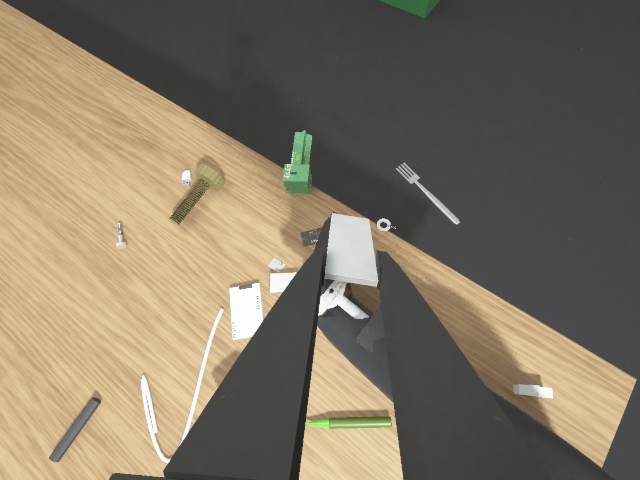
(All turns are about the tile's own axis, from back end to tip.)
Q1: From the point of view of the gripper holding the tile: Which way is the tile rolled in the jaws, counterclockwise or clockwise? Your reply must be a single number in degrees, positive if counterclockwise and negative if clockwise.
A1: -6.6

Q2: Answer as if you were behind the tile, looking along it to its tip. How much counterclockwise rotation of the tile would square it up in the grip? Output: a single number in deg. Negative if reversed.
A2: 6.6

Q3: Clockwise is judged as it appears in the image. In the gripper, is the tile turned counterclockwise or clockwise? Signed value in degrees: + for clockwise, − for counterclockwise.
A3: 6.6

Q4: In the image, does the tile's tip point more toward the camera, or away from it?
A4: Away
